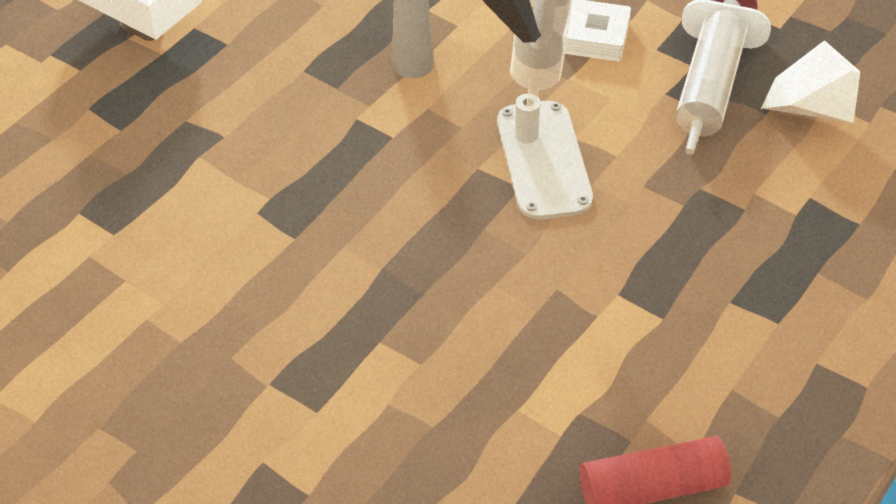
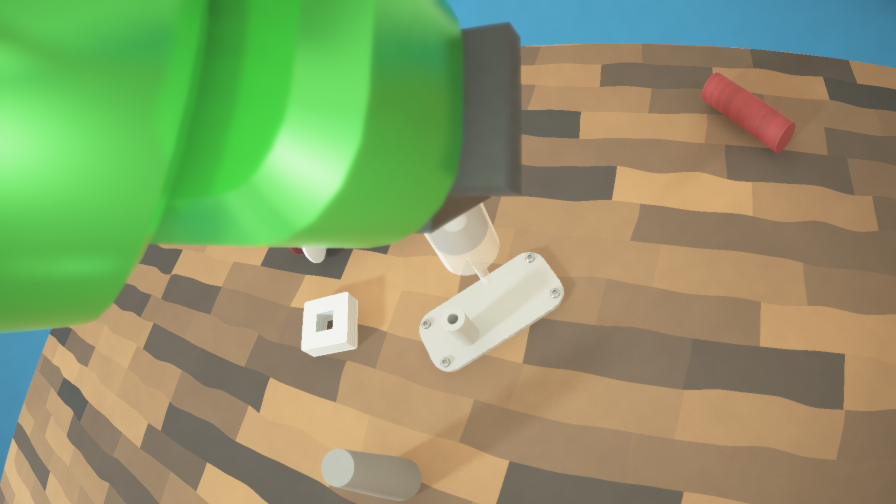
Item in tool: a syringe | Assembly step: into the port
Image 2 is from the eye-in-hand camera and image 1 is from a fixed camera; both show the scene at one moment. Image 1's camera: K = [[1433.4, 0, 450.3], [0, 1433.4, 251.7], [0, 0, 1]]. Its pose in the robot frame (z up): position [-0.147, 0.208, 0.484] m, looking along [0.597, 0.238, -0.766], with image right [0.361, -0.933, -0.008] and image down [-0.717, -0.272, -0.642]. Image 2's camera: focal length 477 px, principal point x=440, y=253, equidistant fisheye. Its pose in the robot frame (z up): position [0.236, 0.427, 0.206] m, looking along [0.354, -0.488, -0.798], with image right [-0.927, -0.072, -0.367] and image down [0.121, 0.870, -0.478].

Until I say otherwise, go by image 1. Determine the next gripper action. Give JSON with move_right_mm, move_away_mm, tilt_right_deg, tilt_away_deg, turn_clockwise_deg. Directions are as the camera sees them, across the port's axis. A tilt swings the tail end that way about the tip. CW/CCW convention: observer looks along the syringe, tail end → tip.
{"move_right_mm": -1.3, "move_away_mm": 22.2, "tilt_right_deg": -4, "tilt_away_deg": 2, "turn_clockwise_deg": 0}
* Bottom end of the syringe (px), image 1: x=530, y=106
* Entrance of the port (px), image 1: x=528, y=102
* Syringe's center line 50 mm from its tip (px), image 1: x=542, y=22
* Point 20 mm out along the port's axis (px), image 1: x=529, y=70
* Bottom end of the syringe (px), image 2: x=486, y=279
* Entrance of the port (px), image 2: x=452, y=318
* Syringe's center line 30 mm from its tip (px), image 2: x=463, y=236
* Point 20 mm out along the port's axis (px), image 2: x=435, y=300
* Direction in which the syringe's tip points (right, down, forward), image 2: [0.35, 0.54, 0.77]
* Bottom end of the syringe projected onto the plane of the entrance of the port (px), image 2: x=499, y=298
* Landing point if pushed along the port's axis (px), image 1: x=529, y=137
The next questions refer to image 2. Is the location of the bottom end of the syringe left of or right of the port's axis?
Right
